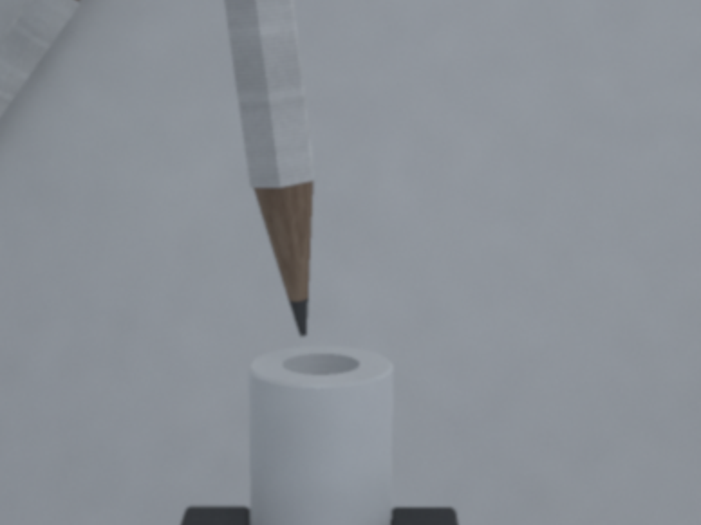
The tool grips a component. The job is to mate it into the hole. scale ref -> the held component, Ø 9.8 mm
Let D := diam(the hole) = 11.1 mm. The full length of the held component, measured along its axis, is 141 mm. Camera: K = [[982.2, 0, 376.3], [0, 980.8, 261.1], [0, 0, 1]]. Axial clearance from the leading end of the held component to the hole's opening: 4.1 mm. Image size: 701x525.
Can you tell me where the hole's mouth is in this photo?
(321, 363)

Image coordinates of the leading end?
(303, 335)

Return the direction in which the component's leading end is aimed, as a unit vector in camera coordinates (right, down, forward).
[0.10, 0.96, 0.26]

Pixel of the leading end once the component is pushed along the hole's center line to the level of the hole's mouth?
(303, 363)

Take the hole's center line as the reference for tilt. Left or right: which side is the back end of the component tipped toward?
Left

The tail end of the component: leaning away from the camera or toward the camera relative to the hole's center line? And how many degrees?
toward, 5 degrees
